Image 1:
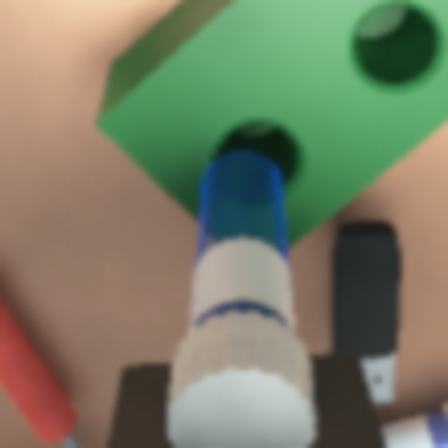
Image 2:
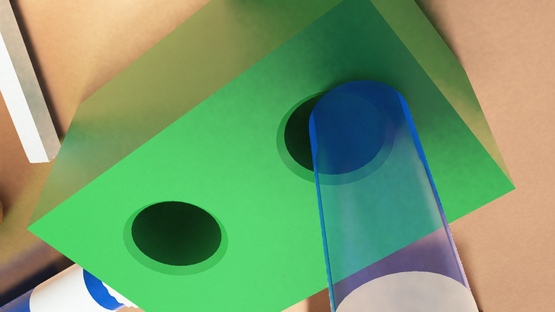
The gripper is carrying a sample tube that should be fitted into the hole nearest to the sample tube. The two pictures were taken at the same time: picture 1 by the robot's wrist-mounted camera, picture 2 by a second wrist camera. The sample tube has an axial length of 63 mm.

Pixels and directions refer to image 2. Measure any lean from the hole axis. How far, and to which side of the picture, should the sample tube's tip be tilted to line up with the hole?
2° to the right
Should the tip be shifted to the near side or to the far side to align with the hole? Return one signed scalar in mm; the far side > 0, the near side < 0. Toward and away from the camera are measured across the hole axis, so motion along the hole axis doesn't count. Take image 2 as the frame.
2.9
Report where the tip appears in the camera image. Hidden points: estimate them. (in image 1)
(242, 184)
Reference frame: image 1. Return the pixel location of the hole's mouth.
(258, 162)
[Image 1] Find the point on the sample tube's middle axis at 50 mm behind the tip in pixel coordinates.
(241, 360)
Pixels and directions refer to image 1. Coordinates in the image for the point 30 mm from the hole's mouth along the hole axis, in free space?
(268, 251)
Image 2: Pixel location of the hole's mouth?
(335, 140)
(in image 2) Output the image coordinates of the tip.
(358, 119)
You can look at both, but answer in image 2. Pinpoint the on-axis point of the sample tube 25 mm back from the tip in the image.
(392, 269)
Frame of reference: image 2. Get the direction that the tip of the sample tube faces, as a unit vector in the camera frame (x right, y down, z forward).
[-0.03, -0.62, 0.79]
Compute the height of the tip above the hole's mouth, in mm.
0.3 mm
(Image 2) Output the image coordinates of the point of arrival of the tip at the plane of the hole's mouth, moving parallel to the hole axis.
(358, 117)
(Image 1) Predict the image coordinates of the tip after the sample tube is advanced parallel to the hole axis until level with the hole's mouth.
(242, 183)
